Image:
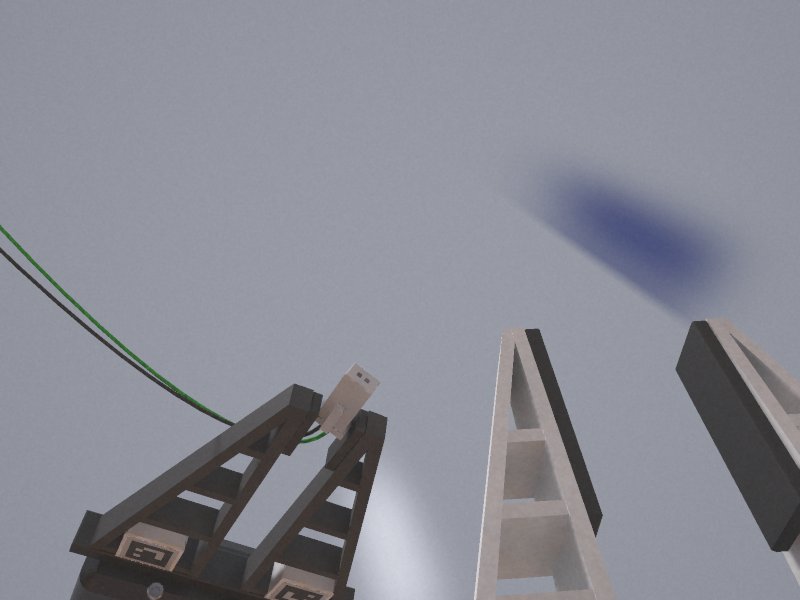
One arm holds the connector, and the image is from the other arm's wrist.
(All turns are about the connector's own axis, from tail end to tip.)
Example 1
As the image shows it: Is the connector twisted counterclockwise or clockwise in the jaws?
clockwise
